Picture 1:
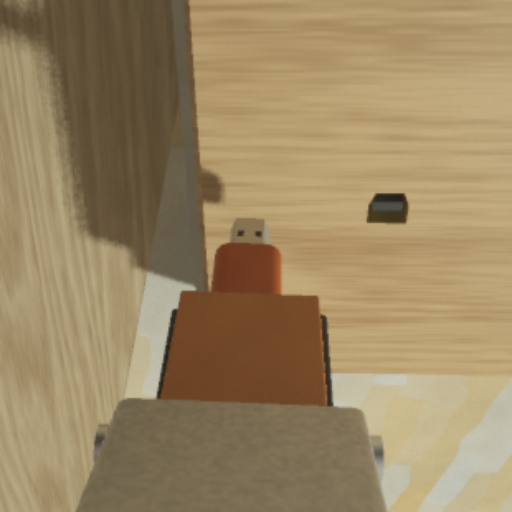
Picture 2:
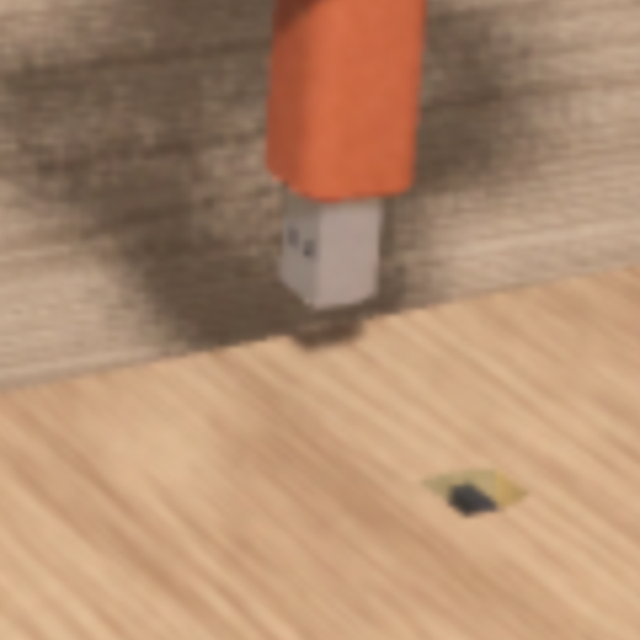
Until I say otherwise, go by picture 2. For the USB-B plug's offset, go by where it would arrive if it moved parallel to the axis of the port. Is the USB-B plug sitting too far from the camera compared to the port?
Yes
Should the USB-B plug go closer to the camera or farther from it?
Closer
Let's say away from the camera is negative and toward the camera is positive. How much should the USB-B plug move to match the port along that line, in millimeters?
+25 mm
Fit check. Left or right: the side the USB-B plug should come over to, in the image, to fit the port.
Right
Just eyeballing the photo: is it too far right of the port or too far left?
It's too far left.
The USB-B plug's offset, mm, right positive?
-15 mm
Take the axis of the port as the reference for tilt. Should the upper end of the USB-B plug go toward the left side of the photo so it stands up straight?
Yes
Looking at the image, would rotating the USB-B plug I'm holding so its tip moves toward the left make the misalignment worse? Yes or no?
Yes
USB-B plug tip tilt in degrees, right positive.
-2
